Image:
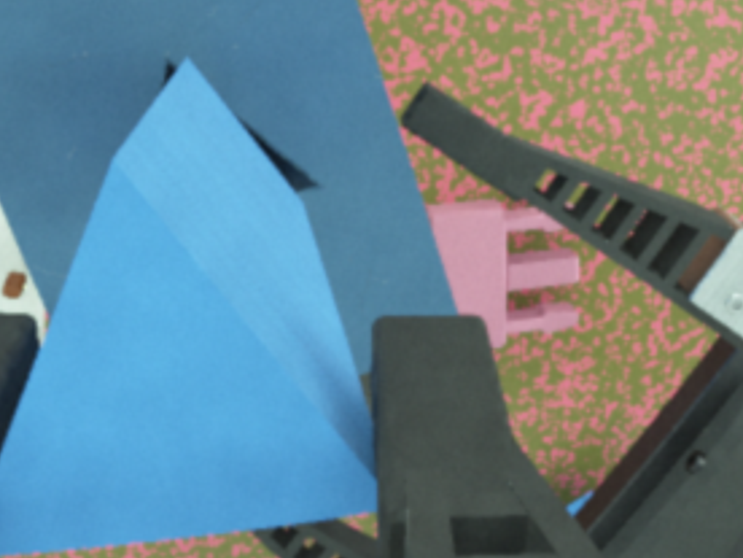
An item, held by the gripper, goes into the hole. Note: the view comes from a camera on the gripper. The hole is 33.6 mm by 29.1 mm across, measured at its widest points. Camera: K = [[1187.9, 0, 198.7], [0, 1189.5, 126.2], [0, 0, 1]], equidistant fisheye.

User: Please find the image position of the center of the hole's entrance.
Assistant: [206, 168]
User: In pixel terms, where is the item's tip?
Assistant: [203, 163]
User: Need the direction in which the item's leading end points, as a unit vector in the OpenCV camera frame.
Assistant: [0.03, -0.11, 0.99]
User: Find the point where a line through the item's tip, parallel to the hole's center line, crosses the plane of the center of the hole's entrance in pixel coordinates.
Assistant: [202, 151]
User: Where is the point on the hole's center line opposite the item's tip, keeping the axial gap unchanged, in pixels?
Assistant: [207, 180]
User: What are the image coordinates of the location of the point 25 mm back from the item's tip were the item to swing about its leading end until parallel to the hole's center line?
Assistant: [205, 210]
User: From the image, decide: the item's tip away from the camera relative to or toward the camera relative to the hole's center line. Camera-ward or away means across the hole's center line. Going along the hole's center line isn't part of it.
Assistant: toward
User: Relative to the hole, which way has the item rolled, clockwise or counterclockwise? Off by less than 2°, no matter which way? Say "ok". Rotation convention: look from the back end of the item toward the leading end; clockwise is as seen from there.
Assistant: clockwise
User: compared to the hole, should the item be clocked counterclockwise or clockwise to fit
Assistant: counterclockwise
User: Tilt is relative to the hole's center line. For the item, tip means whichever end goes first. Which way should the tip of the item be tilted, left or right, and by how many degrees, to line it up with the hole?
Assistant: Left, 2 degrees
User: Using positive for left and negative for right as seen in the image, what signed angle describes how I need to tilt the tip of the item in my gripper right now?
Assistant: 2°
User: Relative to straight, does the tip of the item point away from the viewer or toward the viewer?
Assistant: away
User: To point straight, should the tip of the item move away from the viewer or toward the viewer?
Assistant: toward
